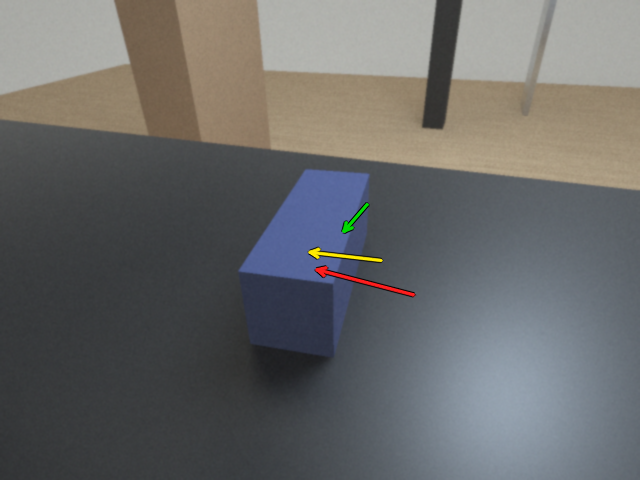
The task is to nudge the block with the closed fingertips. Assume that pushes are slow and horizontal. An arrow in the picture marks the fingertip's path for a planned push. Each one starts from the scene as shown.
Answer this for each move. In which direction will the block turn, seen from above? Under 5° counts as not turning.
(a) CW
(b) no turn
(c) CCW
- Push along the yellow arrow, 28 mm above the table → a
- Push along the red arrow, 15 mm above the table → a
